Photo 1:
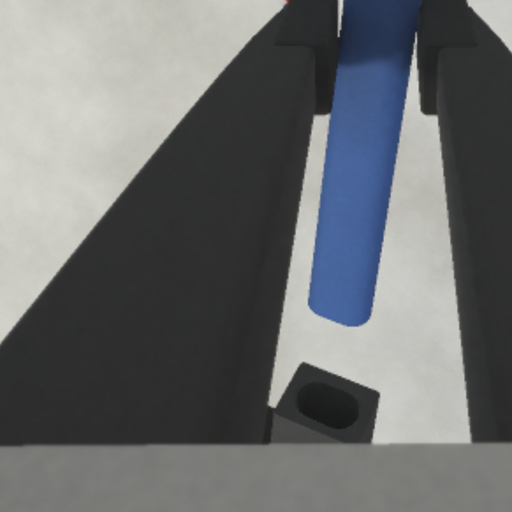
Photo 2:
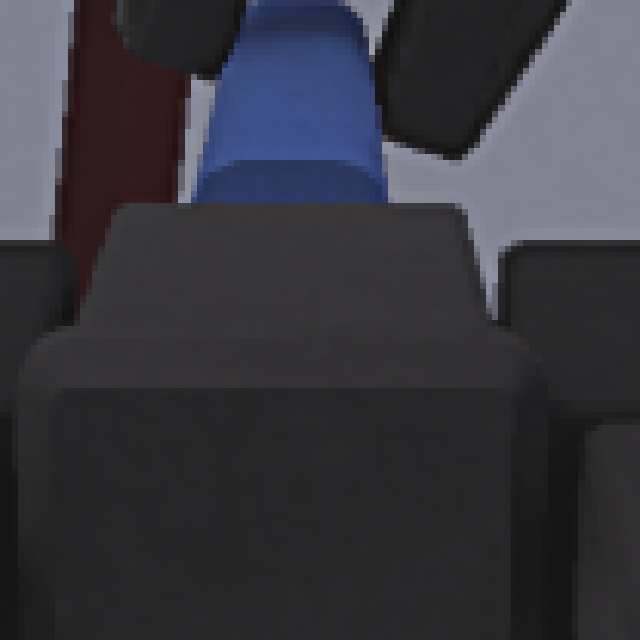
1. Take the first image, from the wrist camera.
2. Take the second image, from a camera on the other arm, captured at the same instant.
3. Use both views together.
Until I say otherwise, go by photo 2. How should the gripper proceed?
It's lined up and straight, so push it straight in.
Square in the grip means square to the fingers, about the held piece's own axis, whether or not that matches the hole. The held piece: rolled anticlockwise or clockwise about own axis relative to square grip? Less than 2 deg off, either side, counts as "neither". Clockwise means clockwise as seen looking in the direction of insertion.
Clockwise
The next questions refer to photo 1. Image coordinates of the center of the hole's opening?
[328, 402]
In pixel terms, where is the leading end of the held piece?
[339, 306]
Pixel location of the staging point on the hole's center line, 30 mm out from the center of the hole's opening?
[342, 298]
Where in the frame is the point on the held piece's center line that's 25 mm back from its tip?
[353, 208]
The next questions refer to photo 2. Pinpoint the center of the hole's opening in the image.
[290, 330]
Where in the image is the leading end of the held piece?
[289, 221]
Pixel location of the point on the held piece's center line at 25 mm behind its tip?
[293, 153]
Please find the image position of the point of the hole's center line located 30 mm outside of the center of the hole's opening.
[294, 220]
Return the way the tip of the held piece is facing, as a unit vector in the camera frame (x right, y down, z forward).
[0.00, 0.20, -0.98]
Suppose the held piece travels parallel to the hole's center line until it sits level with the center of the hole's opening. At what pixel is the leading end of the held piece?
[285, 324]
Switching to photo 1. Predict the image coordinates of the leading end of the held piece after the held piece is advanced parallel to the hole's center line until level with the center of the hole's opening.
[326, 403]
